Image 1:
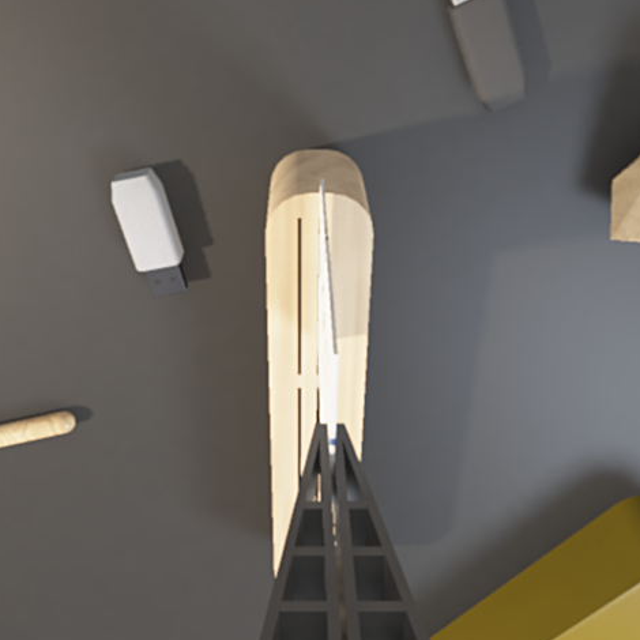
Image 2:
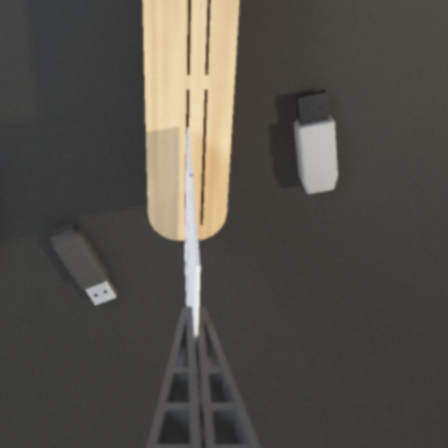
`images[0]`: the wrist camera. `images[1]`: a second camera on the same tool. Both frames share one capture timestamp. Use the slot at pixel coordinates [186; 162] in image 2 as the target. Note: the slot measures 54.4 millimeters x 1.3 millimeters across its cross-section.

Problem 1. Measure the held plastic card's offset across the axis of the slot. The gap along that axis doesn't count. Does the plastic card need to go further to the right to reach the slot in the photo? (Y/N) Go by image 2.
Y
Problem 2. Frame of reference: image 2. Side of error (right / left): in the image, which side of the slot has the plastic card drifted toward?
Left
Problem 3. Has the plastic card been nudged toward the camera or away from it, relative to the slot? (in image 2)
Away from it
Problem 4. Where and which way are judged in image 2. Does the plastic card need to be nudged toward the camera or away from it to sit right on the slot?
Toward it
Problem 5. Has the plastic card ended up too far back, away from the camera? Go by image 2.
Yes
